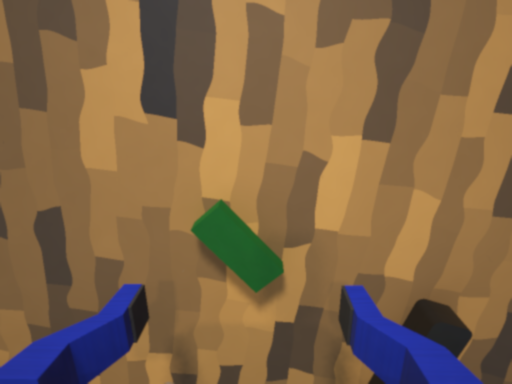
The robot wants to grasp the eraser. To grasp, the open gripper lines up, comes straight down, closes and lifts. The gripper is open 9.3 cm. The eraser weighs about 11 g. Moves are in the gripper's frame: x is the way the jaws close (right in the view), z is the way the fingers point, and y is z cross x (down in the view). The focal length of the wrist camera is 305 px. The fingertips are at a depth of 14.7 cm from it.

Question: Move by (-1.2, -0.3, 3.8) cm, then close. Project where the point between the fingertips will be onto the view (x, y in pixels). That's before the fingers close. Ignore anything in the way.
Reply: (227, 256)

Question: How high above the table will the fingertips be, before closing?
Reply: 0.5 cm

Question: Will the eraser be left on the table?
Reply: No.
